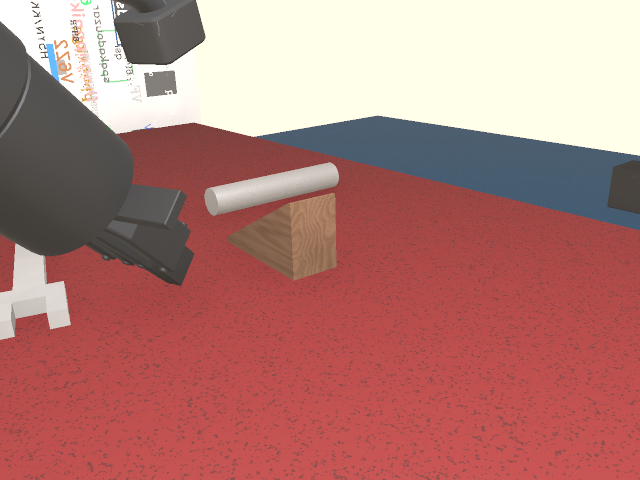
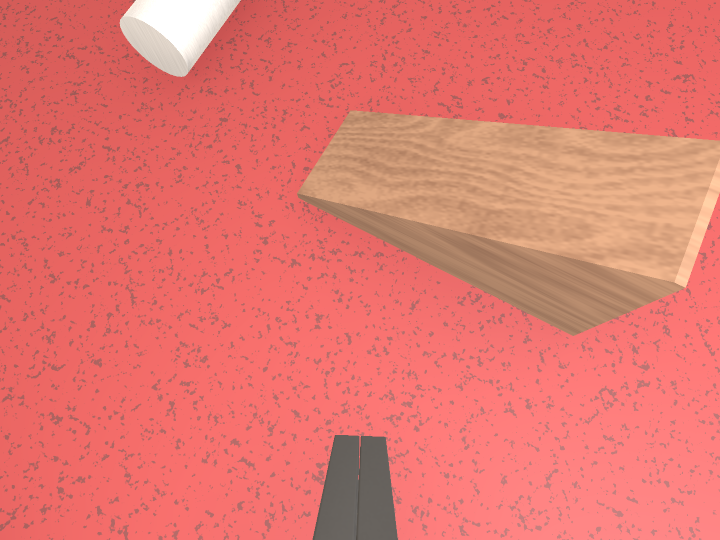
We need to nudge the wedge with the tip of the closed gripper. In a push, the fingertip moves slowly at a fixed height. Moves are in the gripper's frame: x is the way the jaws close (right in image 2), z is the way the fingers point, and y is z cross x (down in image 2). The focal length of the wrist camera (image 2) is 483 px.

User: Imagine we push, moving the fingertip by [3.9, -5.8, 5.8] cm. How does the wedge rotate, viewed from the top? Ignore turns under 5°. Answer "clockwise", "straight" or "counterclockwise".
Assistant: clockwise
